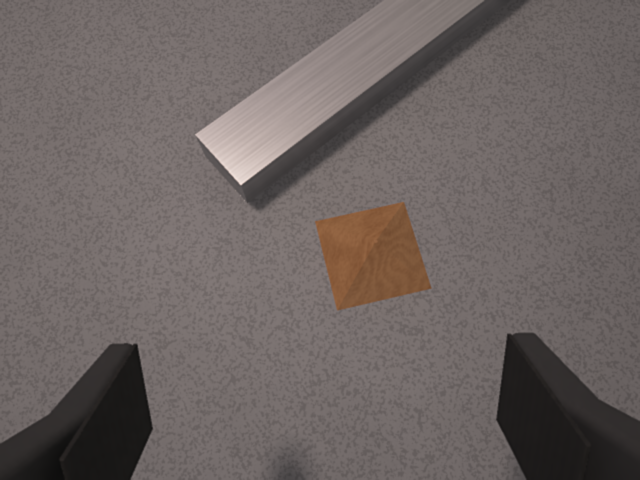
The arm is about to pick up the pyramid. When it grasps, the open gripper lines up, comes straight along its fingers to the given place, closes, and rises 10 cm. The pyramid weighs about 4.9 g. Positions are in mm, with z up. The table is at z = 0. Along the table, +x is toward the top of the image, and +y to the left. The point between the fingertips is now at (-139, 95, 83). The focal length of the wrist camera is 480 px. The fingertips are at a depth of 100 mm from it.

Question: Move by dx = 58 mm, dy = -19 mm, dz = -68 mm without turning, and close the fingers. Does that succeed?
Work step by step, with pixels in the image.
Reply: Open fingertips: (276, 237) and (470, 232)
Their height above the table: 14 mm
Way in: clear.
The fingers overlap it by 4 mm from their tips.
They meet a corner or a slope.
That's too steep for friction to hold.
Answer: No
